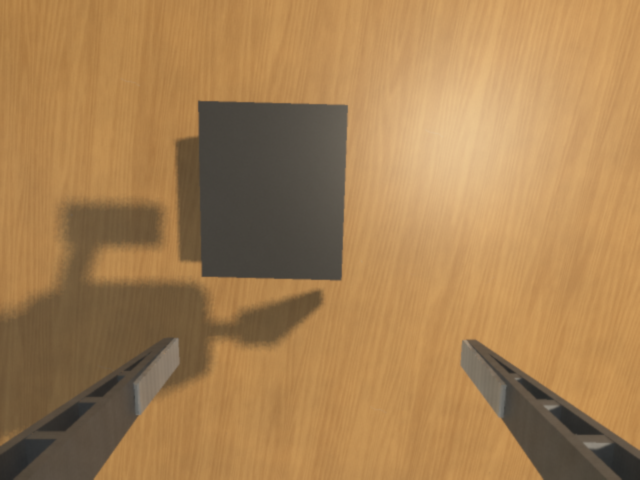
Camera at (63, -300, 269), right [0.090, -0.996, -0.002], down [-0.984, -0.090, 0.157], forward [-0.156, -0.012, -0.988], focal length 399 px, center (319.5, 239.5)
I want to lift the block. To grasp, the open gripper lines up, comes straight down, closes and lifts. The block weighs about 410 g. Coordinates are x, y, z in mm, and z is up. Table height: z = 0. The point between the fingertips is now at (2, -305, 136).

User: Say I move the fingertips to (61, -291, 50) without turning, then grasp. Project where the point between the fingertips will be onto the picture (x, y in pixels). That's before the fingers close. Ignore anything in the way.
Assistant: (304, 178)

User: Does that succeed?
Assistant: Yes

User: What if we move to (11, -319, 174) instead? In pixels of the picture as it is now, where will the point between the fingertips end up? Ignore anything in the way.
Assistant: (376, 387)

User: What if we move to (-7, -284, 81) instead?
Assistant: (275, 317)

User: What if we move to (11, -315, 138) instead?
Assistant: (350, 331)

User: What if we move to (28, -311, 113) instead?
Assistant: (339, 266)
